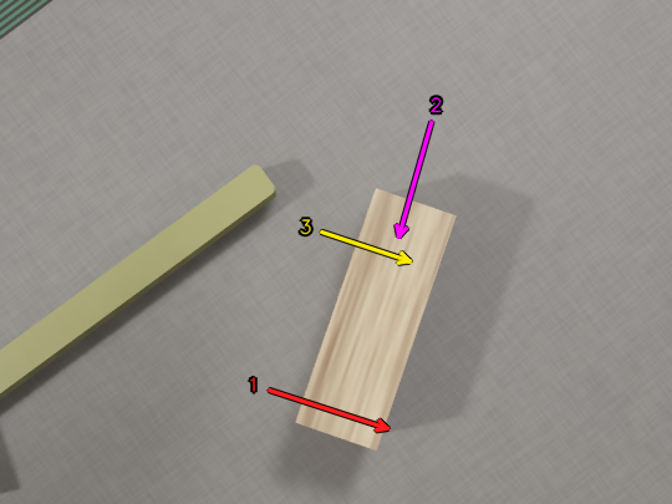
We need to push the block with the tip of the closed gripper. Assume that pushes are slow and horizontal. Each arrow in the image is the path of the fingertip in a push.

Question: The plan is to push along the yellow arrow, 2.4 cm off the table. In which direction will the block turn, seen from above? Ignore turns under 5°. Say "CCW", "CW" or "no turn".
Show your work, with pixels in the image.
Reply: The push goes from [321, 231] to [409, 261].
In the image, it goes mostly right.
The center of mass is at [374, 317].
The push's line passes above the center of mass.
Pushing right, above the center of mass, turns it clockwise.
Answer: CW
